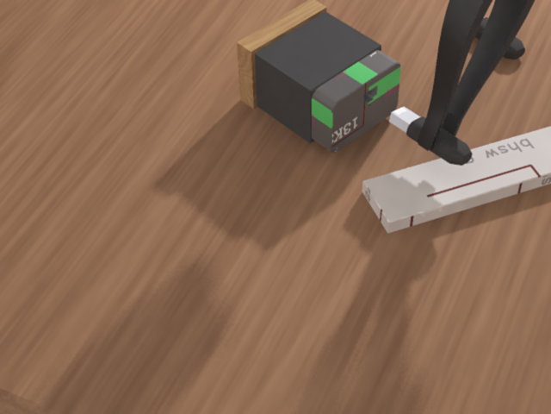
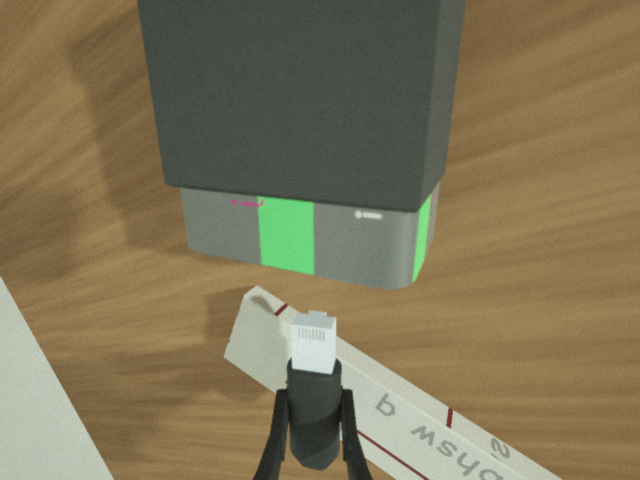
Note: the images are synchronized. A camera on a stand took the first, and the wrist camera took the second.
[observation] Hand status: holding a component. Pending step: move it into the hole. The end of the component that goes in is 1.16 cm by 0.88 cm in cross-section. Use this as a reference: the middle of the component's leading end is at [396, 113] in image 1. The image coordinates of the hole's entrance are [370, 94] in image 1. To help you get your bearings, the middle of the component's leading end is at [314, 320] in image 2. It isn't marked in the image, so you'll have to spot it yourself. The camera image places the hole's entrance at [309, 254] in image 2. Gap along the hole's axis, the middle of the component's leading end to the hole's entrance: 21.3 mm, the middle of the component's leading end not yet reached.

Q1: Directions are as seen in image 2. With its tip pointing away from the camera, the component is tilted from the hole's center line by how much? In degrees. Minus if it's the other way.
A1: 0
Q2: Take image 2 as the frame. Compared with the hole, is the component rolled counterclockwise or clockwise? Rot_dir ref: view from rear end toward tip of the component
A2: Clockwise
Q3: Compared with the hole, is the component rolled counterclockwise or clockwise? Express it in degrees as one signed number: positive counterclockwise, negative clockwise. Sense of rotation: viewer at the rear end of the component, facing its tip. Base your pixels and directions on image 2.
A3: -12
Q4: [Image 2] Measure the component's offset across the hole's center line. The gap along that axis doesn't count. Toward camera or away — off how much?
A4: 2.1 mm away from the camera.
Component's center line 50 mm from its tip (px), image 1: [460, 155]
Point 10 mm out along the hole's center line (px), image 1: [382, 102]
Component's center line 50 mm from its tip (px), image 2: [314, 450]
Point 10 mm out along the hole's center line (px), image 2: [310, 289]
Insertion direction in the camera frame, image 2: [0.00, -0.94, -0.35]
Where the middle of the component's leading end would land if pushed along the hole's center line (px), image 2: [313, 251]
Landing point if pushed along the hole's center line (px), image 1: [370, 97]
